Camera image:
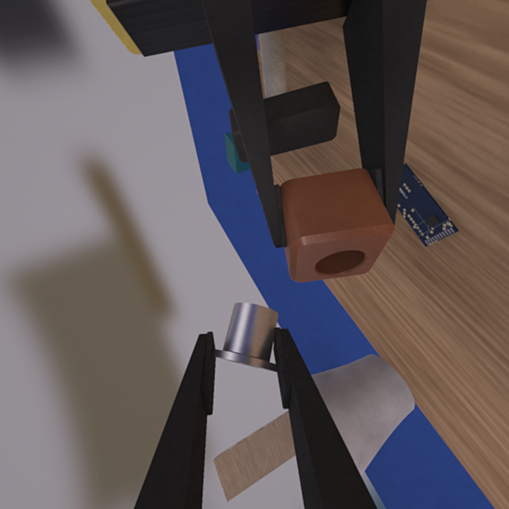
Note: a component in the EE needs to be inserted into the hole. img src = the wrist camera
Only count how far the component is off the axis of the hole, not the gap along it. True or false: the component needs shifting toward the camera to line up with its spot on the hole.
True
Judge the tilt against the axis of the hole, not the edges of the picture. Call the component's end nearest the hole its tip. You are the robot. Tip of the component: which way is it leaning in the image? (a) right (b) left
a
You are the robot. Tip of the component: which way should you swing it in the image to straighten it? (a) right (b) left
b
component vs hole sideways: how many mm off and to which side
30 mm, left
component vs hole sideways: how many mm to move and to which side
30 mm, right
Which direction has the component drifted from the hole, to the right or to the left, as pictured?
It has drifted to the left.
